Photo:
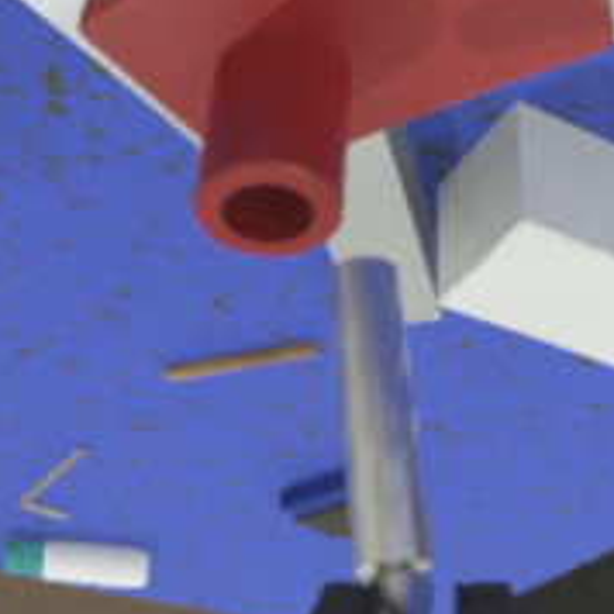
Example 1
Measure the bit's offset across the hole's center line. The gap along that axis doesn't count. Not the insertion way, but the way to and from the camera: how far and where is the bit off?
1.8 mm too far from the camera

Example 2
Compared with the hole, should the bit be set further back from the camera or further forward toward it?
Further forward

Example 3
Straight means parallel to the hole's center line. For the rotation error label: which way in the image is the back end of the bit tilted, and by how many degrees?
Right, 7.8°

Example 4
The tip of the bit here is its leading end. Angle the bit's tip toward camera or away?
away

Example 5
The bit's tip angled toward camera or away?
toward

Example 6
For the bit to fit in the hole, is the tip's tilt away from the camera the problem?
No

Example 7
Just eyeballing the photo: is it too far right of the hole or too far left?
It's too far right.
